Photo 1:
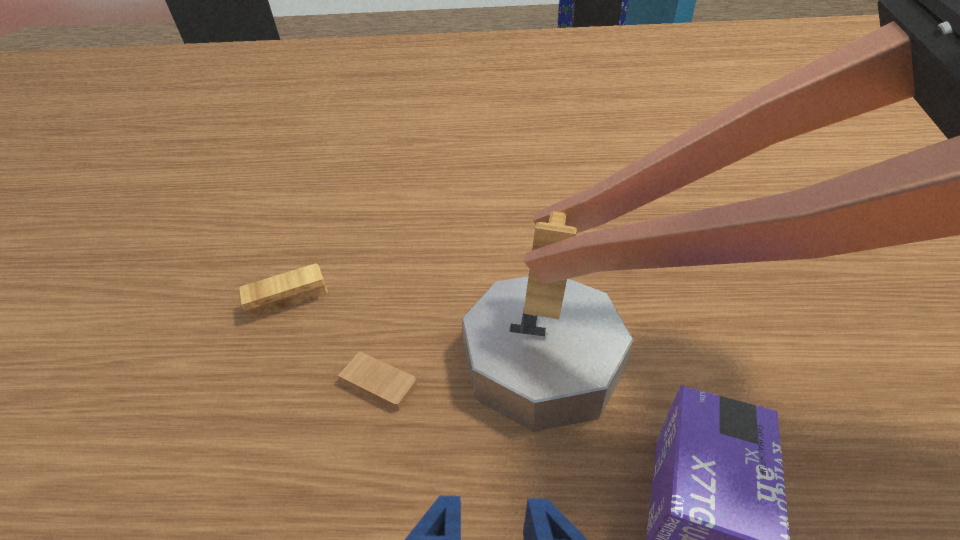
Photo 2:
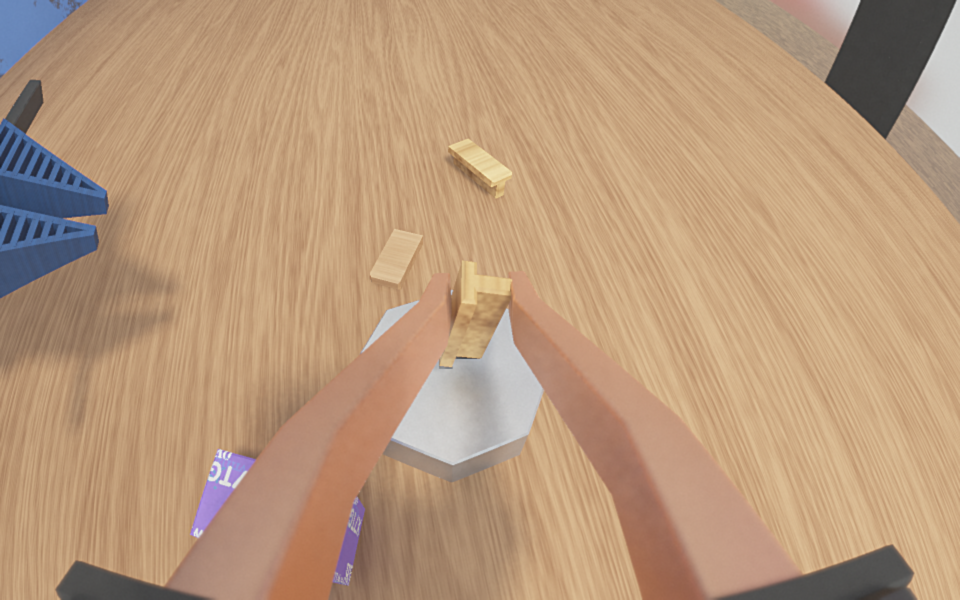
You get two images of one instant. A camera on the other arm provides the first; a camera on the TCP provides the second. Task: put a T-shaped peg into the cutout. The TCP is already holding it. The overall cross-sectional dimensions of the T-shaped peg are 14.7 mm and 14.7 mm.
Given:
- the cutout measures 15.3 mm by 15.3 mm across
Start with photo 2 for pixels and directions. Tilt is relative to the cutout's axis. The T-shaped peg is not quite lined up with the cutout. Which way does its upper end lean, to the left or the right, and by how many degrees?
To the right, 9°
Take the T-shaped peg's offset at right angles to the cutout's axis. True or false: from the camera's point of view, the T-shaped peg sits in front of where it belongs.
True
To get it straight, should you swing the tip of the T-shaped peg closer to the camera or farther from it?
closer
